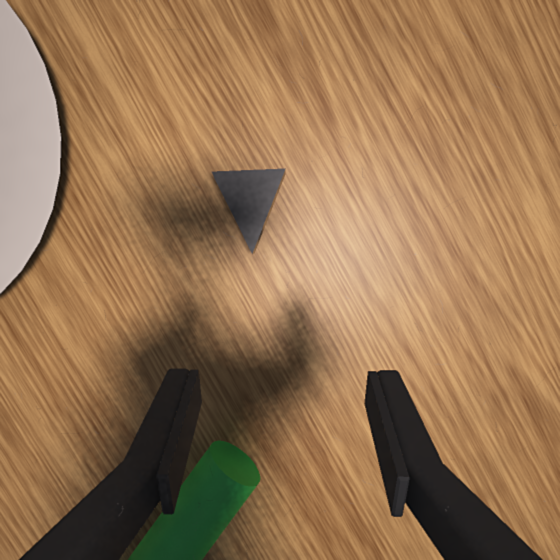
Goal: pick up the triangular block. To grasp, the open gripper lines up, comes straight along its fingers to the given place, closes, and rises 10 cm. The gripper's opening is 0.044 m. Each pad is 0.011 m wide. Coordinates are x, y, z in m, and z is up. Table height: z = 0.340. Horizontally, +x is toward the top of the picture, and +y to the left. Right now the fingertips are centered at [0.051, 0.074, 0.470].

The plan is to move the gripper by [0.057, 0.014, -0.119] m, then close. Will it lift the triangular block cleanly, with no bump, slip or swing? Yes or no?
Yes

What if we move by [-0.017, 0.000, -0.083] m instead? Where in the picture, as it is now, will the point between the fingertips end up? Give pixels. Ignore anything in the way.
[283, 361]

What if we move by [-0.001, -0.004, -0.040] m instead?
[295, 352]

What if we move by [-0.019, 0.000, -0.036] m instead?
[283, 403]

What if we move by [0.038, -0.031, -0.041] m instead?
[370, 243]

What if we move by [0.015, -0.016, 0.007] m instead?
[346, 337]

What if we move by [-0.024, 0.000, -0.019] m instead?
[283, 439]
